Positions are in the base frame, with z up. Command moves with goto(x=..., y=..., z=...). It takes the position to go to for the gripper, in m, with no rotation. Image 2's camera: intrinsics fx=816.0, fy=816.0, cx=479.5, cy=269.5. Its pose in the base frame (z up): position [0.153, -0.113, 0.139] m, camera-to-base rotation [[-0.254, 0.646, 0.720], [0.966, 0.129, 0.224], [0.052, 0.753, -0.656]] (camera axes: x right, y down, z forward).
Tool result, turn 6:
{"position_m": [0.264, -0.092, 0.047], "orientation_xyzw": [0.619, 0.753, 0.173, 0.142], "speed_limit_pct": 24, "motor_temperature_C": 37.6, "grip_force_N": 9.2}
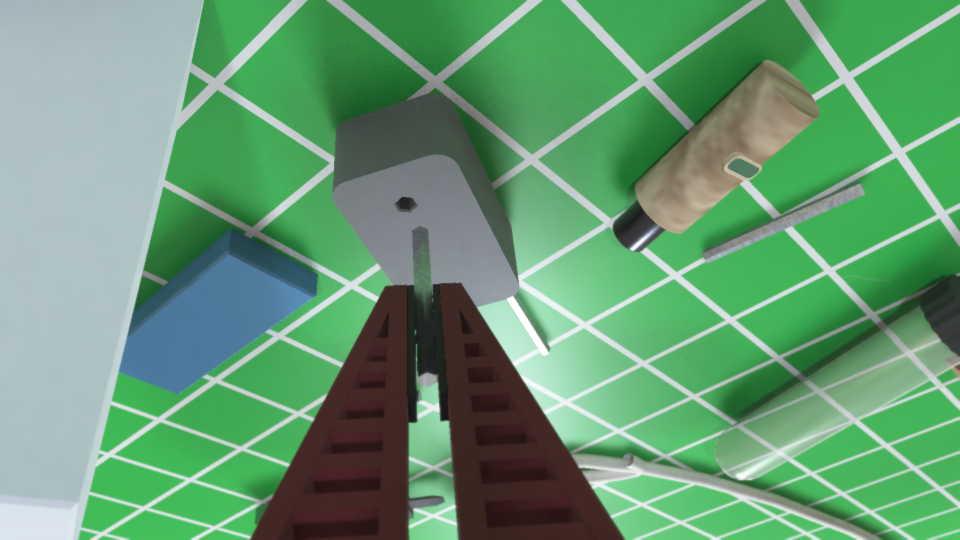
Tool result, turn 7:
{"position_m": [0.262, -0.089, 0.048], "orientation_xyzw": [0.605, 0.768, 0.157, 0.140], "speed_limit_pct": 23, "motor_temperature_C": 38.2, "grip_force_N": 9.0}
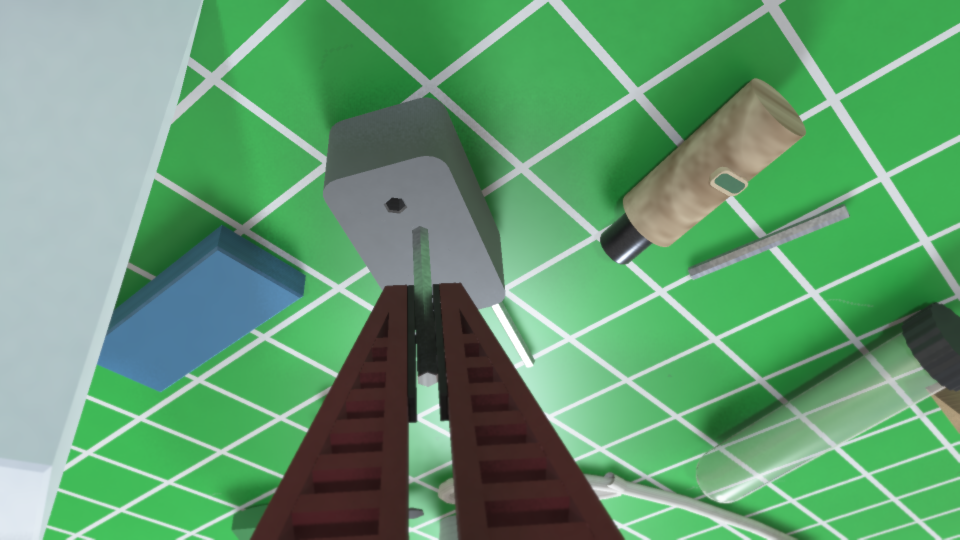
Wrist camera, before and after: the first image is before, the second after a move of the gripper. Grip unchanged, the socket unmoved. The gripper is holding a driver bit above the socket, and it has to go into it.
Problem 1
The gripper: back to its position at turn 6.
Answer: goto(x=0.264, y=-0.092, z=0.047)
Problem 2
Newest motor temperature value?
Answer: 38.2 C
